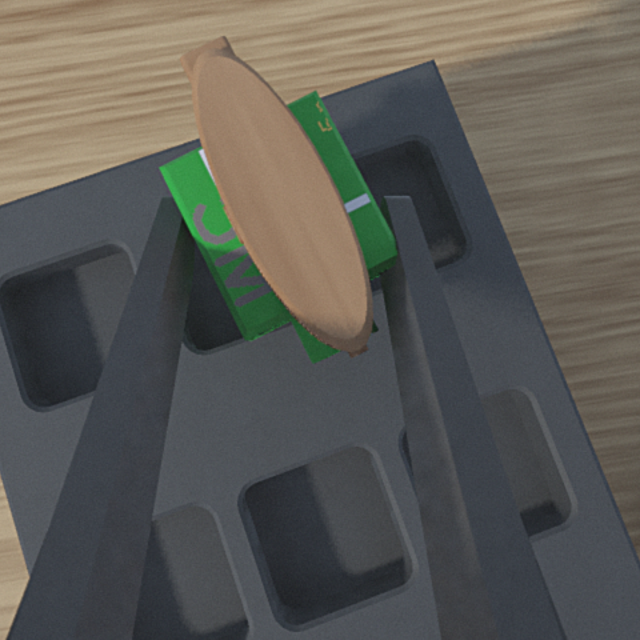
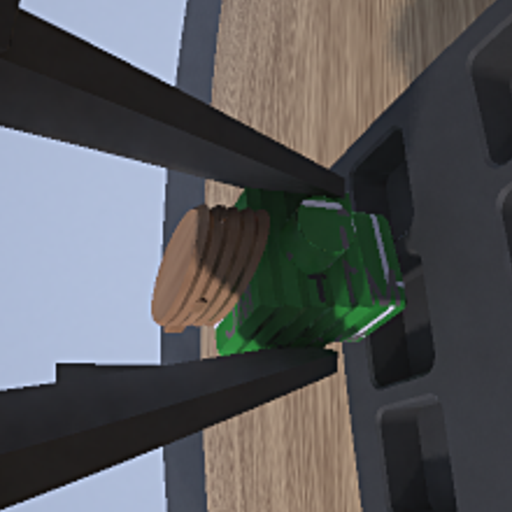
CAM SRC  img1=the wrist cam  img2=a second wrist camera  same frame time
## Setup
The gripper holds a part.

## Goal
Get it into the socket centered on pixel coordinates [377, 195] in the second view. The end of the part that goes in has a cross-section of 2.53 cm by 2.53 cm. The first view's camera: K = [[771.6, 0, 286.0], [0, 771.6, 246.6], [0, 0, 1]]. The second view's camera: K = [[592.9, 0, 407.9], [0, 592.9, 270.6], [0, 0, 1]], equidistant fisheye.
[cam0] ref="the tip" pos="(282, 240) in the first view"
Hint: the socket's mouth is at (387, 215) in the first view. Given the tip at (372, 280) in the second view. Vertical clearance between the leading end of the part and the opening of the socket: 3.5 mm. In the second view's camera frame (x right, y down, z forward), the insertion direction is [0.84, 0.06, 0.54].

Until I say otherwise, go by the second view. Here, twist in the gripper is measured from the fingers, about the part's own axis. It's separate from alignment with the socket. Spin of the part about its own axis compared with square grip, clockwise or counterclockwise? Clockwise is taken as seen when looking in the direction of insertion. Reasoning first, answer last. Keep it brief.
Across its tip, its midline runs from (363, 239) to (382, 324)
Square in the fingers, that would run from (374, 233) to (370, 327)
So it's rolled about 27° counterclockwise
Answer: counterclockwise
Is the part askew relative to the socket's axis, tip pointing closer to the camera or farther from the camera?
farther
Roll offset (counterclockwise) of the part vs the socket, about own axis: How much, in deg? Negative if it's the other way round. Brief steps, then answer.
Across its tip, its midline runs from (363, 239) to (382, 324)
Matched to the socket, that would run from (366, 236) to (379, 326)
So it's rolled about 7° counterclockwise
Answer: 7
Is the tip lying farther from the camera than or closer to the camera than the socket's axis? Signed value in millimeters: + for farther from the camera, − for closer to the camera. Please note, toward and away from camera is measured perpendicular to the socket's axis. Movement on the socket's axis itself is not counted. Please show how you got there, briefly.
The second view: tip at (372, 280), socket at (377, 195)
The first view: tip at (282, 240), socket at (387, 215)
Let g be the gap along the axis, d the offset away from the second view's camera, and s the offset downward in the second view
s ≈ 22.2 mm
In the second view it looks -1.7 mm out along the axis: 0.87 g + 0.49 d - 0.04 s = -1.7
In the first view it looks -16.5 mm out along the axis: 0.25 g + 0.84 d - 0.48 s = -16.5
Solving: g = 3.6 mm, d = -8.0 mm
Answer: -8.0
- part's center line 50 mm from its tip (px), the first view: (280, 196)
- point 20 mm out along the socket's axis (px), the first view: (402, 193)
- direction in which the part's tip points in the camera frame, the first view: [0.00, 0.12, 0.99]
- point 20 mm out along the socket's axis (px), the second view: (309, 186)
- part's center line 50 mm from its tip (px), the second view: (177, 272)
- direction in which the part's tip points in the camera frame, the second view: [0.81, 0.04, 0.59]
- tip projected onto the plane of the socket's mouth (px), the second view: (384, 281)
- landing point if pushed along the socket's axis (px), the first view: (282, 243)
